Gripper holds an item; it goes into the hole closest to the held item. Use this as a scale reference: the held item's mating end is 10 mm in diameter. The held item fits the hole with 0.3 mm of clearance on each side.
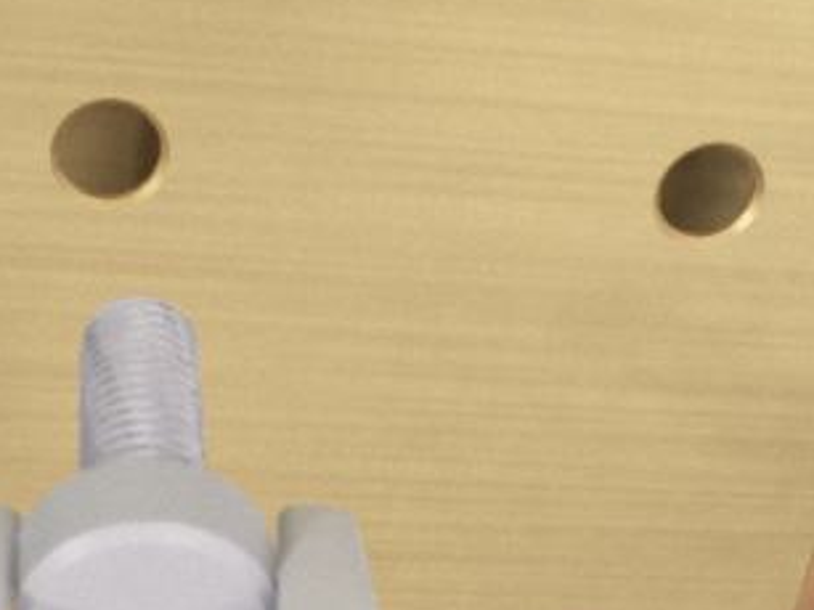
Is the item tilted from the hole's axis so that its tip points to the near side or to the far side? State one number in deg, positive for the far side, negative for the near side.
-5

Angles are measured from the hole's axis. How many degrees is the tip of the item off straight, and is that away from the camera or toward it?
5°, toward the camera

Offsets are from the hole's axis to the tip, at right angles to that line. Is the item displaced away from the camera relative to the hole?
No

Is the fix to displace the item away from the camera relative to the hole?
Yes

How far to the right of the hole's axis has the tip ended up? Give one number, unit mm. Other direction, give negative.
0
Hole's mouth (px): (110, 154)
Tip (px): (139, 342)
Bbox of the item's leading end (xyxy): [81, 294, 196, 388]
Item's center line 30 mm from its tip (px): (145, 580)
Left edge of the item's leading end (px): (81, 348)
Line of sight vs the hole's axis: 24 degrees
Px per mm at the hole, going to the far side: 9.2
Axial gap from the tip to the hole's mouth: 45 mm
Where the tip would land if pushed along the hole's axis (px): (104, 125)
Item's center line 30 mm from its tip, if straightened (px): (171, 547)
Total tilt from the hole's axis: 7 degrees
